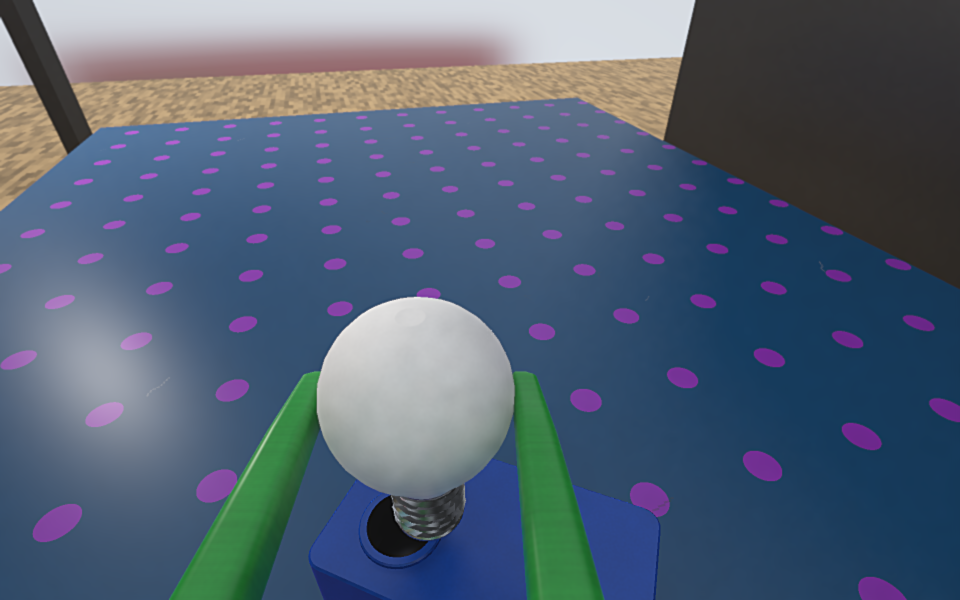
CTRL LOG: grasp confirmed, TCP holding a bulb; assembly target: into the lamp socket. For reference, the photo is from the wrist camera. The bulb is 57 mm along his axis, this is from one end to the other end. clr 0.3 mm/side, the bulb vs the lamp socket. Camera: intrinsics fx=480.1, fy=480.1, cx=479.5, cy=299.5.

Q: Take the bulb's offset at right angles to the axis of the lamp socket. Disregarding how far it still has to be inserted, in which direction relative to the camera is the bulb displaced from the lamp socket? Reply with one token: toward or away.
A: toward

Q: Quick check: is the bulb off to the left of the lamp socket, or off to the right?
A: It's off to the right.
